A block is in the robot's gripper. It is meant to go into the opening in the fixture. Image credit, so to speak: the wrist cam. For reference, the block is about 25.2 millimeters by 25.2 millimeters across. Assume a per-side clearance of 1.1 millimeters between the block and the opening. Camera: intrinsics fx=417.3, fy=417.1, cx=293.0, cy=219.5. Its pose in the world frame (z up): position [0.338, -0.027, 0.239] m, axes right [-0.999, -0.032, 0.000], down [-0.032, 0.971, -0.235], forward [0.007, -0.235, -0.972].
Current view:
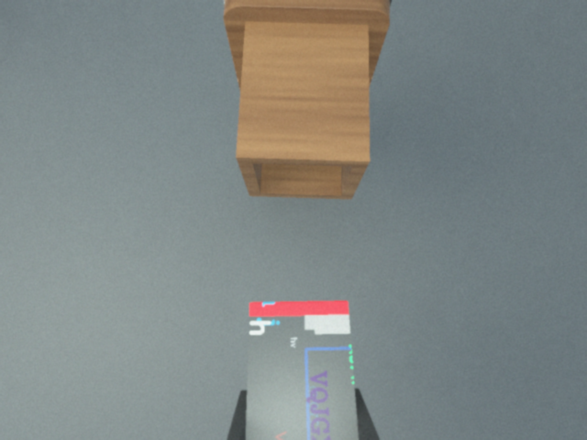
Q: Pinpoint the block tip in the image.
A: (298, 313)
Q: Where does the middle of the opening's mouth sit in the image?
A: (301, 181)
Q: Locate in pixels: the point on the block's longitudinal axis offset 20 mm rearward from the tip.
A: (299, 388)
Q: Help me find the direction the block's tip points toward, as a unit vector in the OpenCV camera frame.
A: [-0.02, -0.89, 0.45]
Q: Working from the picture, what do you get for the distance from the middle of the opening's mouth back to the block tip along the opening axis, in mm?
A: 39.6 mm
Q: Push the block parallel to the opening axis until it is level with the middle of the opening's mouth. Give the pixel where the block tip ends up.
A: (302, 181)
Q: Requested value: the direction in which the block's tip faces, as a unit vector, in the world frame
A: [0.05, -0.97, -0.23]
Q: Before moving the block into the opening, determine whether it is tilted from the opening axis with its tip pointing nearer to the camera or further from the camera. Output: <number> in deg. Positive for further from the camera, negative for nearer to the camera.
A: 13.1
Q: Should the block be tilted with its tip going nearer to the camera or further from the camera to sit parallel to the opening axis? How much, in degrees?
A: Nearer, 13.1°
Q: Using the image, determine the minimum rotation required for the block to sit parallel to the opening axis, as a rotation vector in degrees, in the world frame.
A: [-13, 0, -3]
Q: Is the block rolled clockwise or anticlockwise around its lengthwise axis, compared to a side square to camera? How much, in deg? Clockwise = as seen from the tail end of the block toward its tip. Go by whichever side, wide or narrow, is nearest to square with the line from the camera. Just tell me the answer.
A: Clockwise, 1.0°
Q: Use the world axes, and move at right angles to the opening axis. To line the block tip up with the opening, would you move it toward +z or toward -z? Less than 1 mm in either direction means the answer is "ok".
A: ok
